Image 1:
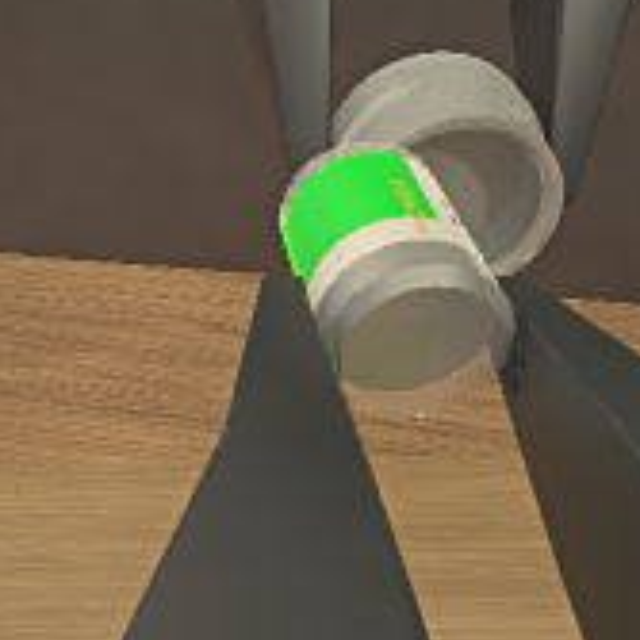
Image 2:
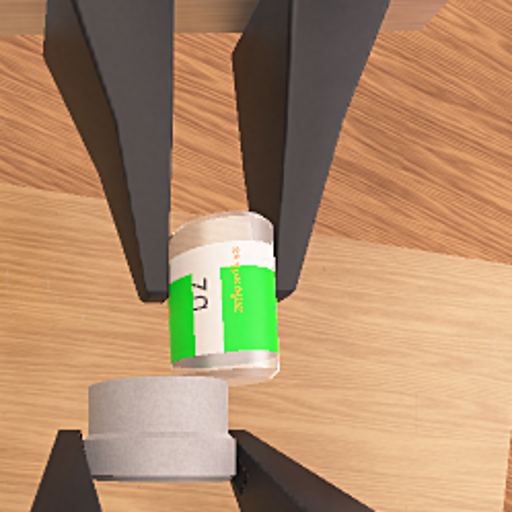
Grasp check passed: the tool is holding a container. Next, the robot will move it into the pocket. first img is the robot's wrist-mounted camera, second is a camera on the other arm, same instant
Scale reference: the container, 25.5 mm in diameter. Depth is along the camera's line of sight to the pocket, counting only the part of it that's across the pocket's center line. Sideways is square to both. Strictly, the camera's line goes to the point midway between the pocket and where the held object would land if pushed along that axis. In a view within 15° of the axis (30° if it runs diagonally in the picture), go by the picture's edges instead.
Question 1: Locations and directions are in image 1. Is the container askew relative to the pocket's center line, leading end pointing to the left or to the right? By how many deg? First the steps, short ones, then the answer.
Leading end at (356,206)
30 mm back along its center line: (403,312)
If it were straight, that would be at (394,316)
The difference has a component of 10.1 px to the right
At about 7.37 px/mm, that's 10.1 / 7.37 = 1.4 mm
Its tail end leans asin(1.4 / 30) = 3° that way, so its leading end points to the left
Answer: Left, 3°

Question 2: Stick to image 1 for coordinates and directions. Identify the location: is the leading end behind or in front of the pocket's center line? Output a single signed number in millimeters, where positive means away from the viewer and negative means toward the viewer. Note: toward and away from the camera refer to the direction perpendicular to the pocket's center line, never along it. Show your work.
Image 1: leading end at (356,206), pocket at (457,211)
Image 2: leading end at (224,383), pocket at (155,386)
Let g be the gap along the axis, d the offset away from image 1's camera, and s the offset to the right in image 1
s ≈ -14.5 mm
In image 1 it looks -8.0 mm out along the axis: 0.57 g + 0.82 d + 0.06 s = -8.0
In image 2 it looks 0.2 mm out along the axis: 0.99 g - 0.1 d + 0.09 s = 0.2
Solving: g = 0.6 mm, d = -9.1 mm
Answer: -9.1

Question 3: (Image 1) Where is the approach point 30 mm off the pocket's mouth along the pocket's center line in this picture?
(513,321)

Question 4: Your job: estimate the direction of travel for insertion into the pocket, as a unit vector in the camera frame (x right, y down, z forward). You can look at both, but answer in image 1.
[-0.02, -0.57, 0.82]

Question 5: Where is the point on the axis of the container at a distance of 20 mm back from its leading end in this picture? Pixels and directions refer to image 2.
(220,305)

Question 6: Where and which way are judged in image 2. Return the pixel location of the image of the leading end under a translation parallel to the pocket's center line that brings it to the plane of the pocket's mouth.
(224,385)

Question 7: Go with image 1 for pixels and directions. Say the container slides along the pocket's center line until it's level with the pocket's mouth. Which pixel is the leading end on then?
(355,204)

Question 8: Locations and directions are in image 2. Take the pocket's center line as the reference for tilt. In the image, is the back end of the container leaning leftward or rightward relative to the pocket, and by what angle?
Leftward, 2°

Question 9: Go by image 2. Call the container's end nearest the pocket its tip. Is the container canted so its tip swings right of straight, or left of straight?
Right
